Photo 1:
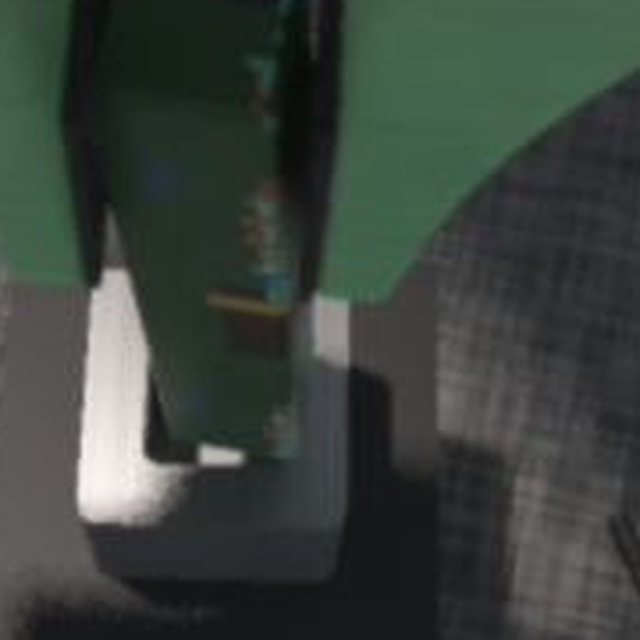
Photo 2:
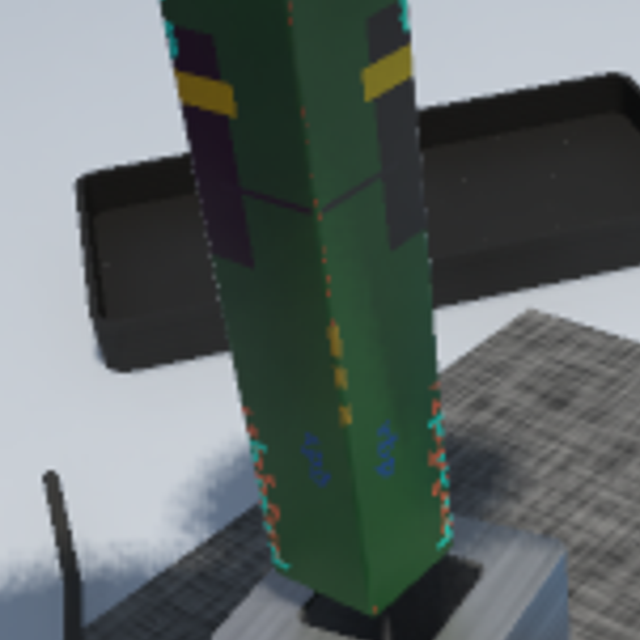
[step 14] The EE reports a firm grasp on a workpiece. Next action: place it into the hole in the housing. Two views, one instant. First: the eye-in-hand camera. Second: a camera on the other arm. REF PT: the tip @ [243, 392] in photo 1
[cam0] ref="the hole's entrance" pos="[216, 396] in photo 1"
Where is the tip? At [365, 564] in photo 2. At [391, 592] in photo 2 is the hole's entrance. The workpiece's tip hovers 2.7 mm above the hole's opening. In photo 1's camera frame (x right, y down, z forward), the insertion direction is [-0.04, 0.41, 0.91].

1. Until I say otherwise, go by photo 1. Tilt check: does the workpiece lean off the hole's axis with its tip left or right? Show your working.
Tip at [243, 392]
50 mm back along its center line: [222, 222]
If it were straight, that would be at [247, 222]
The difference has a component of 24.9 px left
At about 11.73 px/mm, that's 24.9 / 11.73 = 2.1 mm
Its rear end leans asin(2.1 / 50) = 2° that way, so its tip points right
So: Right

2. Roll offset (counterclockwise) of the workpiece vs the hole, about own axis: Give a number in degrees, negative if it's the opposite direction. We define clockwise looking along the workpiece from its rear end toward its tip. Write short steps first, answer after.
Across its tip, its midline runs from [189, 382] to [298, 401]
Matched to the hole, that would run from [188, 391] to [299, 393]
So it's rolled about 9° clockwise
So: -9

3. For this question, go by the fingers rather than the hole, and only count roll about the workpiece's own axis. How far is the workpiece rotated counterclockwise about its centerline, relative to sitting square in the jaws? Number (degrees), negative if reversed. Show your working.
Across its tip, its midline runs from [189, 382] to [298, 401]
Square in the fingers, that would run from [188, 390] to [299, 394]
So it's rolled about 8° clockwise
So: -8

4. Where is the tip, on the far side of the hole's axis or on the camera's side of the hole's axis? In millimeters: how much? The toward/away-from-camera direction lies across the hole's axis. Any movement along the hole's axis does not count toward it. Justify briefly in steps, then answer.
Photo 1: tip at [243, 392], hole at [216, 396]
Photo 2: tip at [365, 564], hole at [391, 592]
Let g be the gap along the axis, d the offset away from photo 1's camera, and s the offset to the right in photo 1
s ≈ 2.9 mm
In photo 1 it looks 0.3 mm out along the axis: 0.29 g + 0.96 d - 0.02 s = 0.3
In photo 2 it looks 3.3 mm out along the axis: 0.78 g - 0.52 d + 0.34 s = 3.3
Solving: g = 2.7 mm, d = -0.4 mm
So: 0.4 mm to the camera's side

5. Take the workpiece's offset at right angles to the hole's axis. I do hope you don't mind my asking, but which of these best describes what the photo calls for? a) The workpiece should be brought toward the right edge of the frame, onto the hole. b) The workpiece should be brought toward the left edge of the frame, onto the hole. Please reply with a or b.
b

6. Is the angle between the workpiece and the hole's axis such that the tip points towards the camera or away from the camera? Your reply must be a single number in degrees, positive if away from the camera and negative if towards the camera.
0
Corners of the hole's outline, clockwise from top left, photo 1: [152, 329], [285, 333], [282, 464], [145, 460]
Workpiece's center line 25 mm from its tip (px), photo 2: [334, 351]
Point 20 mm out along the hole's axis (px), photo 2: [363, 429]
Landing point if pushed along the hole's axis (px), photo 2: [369, 584]
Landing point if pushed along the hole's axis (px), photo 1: [243, 399]

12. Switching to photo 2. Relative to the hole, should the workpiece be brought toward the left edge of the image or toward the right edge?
It should be brought toward the right edge.

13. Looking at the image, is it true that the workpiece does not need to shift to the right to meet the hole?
No

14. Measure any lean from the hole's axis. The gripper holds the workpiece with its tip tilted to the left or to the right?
The tip is tilted to the left.

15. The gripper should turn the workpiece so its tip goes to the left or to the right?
So the tip goes to the right.
